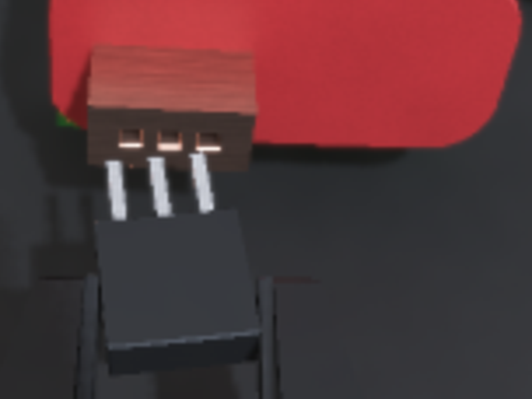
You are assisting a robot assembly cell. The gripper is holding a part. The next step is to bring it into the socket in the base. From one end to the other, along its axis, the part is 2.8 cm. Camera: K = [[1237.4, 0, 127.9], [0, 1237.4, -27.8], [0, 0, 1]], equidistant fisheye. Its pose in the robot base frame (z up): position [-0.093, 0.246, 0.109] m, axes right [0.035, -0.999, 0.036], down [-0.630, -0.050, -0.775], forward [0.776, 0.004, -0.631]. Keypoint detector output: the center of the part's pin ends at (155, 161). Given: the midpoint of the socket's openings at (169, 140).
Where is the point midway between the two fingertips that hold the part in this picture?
(178, 292)
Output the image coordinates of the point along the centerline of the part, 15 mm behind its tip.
(170, 260)
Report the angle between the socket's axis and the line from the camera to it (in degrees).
46.8
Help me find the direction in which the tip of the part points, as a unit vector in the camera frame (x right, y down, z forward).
[-0.10, -0.64, 0.76]
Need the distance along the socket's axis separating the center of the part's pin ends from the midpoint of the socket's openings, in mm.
9
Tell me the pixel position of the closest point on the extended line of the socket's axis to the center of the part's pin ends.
(169, 191)
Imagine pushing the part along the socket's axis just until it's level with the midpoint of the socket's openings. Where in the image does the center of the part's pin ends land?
(156, 110)
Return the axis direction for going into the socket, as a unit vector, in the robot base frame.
[1.00, 0.00, 0.00]
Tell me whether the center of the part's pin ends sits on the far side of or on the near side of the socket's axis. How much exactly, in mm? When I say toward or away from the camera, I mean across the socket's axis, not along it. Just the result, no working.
5 mm to the near side
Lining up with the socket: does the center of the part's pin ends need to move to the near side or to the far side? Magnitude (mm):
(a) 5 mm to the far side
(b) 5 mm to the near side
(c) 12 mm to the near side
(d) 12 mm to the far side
a
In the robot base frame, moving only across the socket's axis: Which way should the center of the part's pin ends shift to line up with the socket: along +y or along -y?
-y
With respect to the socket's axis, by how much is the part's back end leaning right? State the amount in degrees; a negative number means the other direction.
7.5
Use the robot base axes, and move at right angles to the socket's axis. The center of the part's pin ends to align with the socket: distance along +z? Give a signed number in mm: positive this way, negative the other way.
-5
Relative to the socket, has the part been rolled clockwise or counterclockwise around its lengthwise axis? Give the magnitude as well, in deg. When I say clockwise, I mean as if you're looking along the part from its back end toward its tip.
3.5° counterclockwise
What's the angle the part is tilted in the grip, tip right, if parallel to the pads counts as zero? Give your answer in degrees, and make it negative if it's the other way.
-7.4
